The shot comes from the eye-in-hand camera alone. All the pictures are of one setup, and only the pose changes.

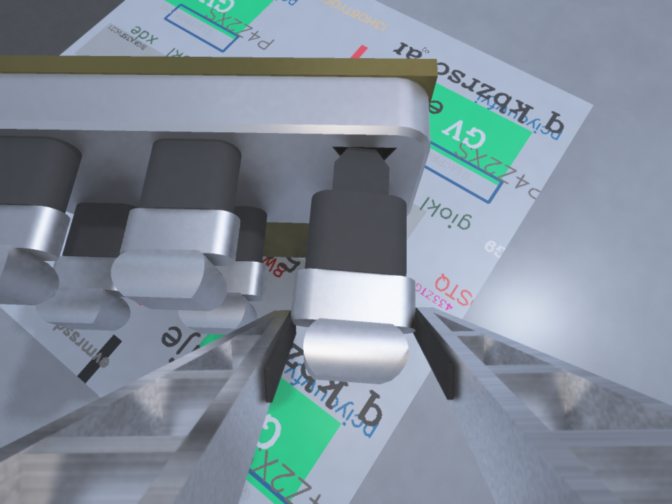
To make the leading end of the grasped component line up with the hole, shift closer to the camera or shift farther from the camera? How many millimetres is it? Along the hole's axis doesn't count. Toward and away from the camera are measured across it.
farther, 2.2 mm
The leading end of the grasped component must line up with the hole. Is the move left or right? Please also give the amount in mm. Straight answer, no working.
right, 0.7 mm
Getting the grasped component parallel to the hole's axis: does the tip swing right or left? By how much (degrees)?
left, 1°
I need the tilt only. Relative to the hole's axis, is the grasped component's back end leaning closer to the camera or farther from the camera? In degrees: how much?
closer, 1°

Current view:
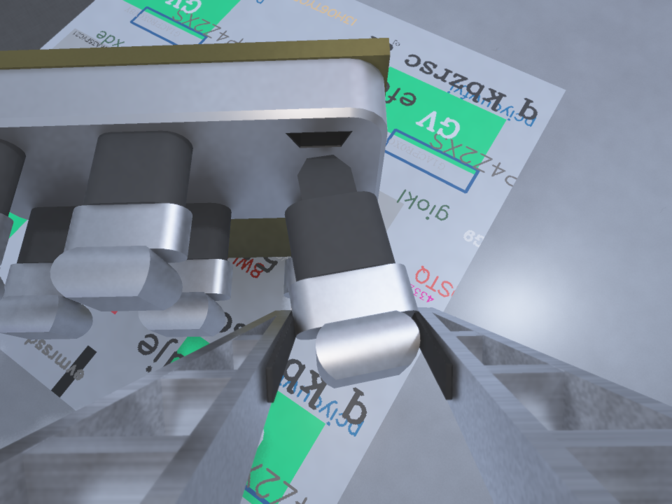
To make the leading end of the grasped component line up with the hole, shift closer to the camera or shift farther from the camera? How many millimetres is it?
closer, 6.5 mm
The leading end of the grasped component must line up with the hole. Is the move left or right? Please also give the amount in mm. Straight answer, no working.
left, 0.1 mm
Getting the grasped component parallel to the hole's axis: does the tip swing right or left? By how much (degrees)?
right, 11°
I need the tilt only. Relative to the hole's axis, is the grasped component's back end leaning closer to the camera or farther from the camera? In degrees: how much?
closer, 5°

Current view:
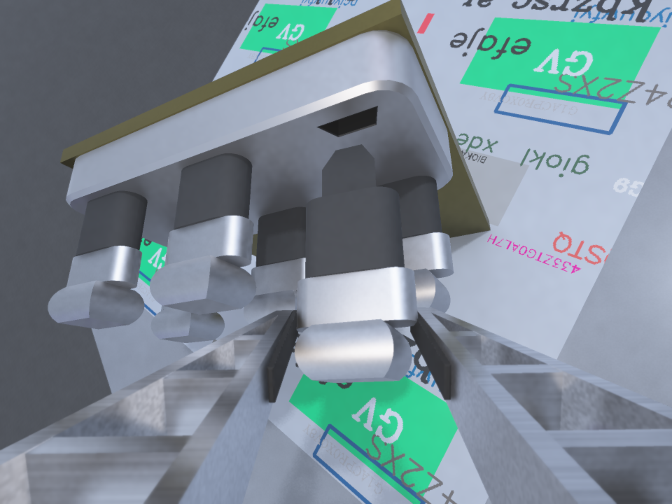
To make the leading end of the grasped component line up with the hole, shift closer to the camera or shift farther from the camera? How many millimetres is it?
closer, 5.1 mm
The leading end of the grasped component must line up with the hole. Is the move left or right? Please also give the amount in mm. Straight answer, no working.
right, 0.7 mm
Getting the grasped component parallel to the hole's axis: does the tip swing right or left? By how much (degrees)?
0°
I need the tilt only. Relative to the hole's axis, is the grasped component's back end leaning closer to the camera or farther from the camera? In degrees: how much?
0°

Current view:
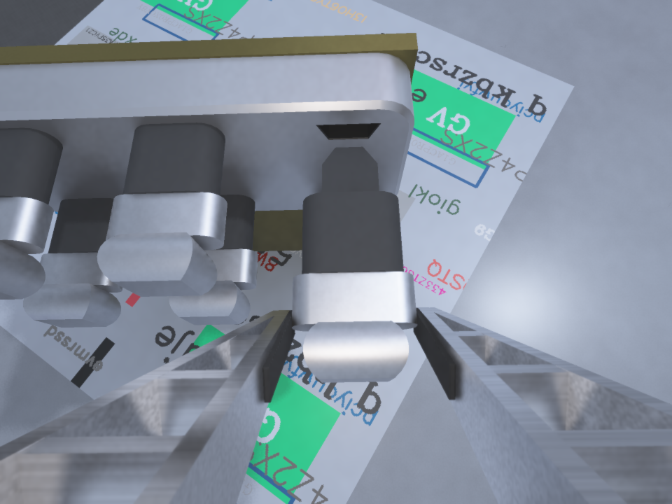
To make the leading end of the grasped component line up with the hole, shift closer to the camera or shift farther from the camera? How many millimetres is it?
0.0 mm
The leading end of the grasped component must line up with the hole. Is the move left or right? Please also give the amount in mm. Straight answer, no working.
0.0 mm
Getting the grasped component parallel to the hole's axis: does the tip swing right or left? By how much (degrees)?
0°
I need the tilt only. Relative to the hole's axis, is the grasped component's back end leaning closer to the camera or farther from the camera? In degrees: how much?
0°
